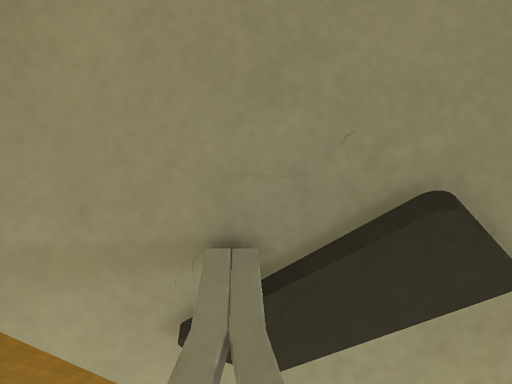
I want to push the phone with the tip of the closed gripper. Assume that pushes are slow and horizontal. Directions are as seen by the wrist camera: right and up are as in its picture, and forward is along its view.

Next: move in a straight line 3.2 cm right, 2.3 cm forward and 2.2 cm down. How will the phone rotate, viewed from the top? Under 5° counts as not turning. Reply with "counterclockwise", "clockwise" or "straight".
straight
